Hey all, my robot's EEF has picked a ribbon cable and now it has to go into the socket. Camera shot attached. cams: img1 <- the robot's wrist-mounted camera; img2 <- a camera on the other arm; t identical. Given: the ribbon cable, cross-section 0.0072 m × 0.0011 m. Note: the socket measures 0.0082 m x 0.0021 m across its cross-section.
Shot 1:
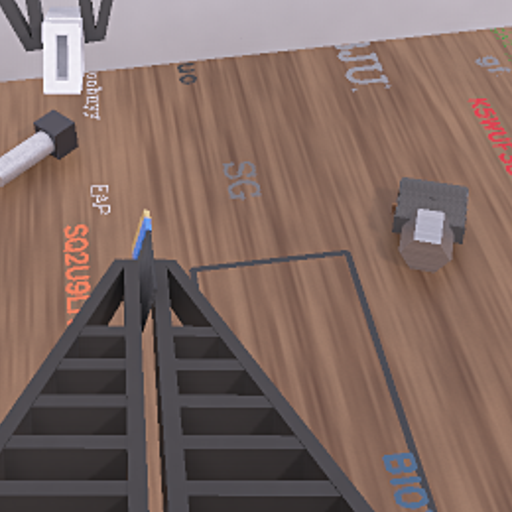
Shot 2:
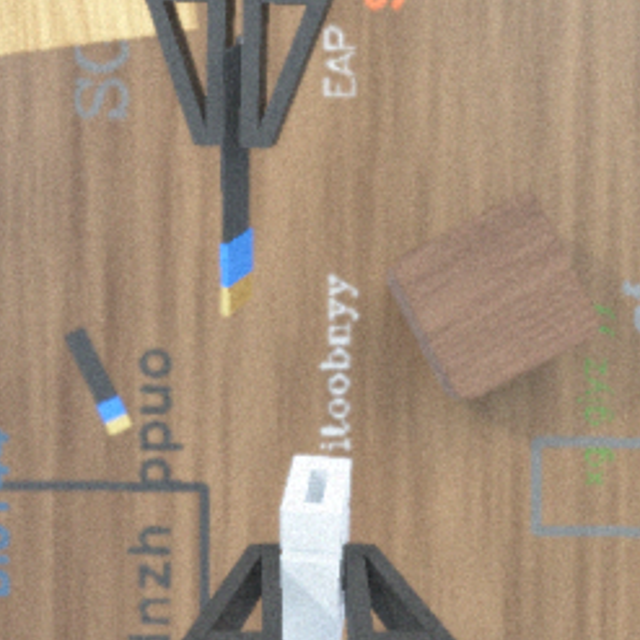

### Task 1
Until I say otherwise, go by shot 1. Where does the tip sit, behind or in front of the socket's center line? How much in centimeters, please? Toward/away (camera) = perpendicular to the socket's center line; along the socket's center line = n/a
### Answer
Behind, 2.87 cm

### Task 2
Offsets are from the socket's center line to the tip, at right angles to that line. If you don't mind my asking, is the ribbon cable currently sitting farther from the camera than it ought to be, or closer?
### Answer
farther

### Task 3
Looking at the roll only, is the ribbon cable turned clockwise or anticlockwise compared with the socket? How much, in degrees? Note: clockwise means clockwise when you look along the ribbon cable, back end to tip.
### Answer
Clockwise, 17.0°

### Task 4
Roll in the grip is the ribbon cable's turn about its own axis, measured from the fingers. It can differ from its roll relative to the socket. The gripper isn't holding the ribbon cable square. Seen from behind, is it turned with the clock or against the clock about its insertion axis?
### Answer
It's turned with the clock.

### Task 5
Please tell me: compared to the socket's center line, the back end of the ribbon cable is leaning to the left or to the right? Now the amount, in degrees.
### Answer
Right, 0.2°
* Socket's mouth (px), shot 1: [61, 58]
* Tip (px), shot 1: [140, 228]
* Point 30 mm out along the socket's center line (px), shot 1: [51, 94]
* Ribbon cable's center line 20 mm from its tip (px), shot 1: [144, 271]
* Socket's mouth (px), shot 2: [317, 484]
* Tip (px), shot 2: [237, 305]
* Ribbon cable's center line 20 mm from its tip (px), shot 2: [235, 162]
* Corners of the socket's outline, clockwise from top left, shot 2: [312, 466], [329, 467], [322, 502], [304, 501]
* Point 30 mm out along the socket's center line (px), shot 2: [322, 241]
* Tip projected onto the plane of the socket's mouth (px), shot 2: [238, 371]
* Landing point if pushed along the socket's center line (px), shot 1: [139, 210]

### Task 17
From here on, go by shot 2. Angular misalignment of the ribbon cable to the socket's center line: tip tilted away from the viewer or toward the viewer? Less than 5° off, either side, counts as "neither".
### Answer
neither
